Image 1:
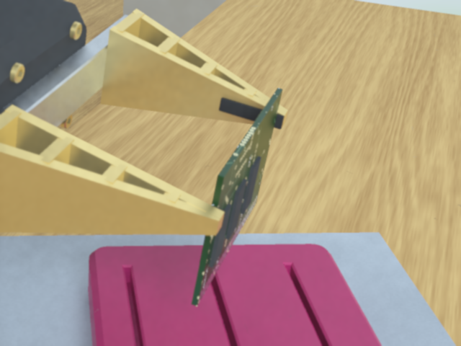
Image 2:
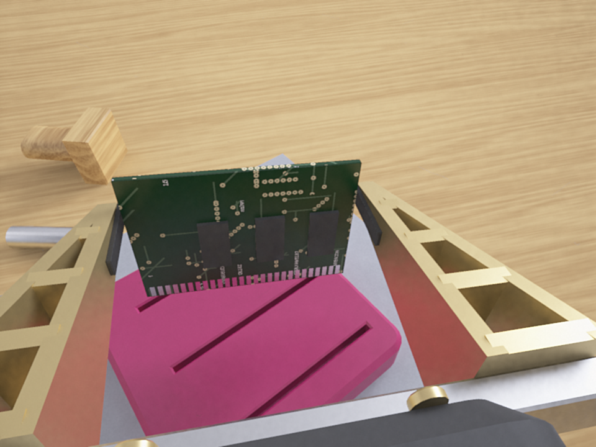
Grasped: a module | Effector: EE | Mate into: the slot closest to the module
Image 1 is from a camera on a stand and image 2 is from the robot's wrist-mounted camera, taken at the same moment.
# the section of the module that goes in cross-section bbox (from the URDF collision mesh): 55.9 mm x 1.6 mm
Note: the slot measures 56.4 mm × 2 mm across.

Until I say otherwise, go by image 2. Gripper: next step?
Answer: Swing the module's top 5° left and 7° toward the camera, pivoting on its lower end. Twist it 27° counterclockwise, as seen from its top. Shift the module 1.4 mm left and 1.0 mm away from the camera. Then slide it straight in.

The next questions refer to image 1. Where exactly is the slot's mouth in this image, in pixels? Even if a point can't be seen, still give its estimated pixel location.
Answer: (224, 313)

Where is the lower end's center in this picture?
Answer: (226, 249)

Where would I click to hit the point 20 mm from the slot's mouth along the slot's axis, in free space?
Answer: (230, 253)

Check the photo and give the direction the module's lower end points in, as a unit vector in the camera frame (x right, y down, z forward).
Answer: [-0.18, 0.84, 0.50]

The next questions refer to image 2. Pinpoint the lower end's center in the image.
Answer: (248, 283)

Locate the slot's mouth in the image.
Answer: (251, 317)

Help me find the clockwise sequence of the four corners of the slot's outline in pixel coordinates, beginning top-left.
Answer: (172, 366), (314, 271), (318, 275), (176, 371)

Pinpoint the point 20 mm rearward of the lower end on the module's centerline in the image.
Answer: (246, 231)

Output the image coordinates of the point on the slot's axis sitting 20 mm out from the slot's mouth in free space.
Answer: (244, 284)

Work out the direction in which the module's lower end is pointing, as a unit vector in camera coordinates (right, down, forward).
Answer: [-0.04, 0.75, 0.66]

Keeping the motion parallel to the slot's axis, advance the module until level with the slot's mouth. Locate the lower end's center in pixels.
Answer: (255, 318)

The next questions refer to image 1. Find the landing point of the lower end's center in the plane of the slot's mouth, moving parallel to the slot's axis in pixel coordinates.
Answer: (220, 315)
